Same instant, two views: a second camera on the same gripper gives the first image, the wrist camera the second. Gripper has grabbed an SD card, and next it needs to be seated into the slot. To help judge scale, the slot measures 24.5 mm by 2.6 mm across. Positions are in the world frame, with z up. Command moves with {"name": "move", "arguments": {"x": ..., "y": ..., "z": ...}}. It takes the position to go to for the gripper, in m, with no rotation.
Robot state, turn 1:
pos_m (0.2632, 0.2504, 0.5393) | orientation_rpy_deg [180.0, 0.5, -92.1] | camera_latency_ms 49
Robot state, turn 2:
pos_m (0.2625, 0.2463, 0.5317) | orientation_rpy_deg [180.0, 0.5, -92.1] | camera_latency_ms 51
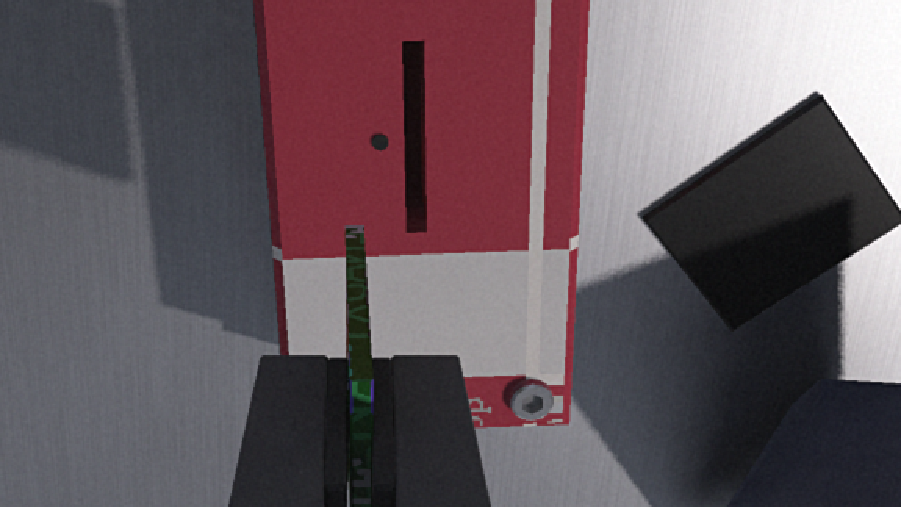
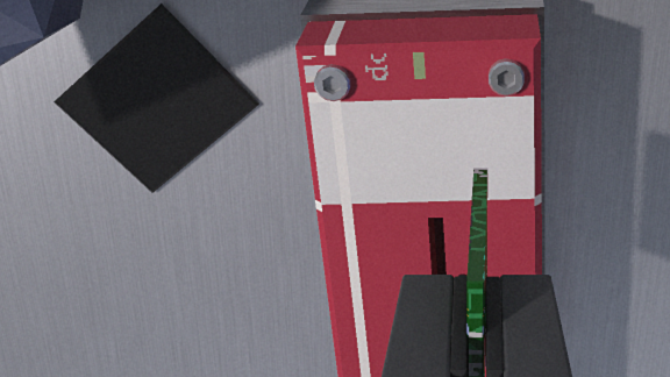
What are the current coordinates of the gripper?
(0.2625, 0.2463, 0.5317)
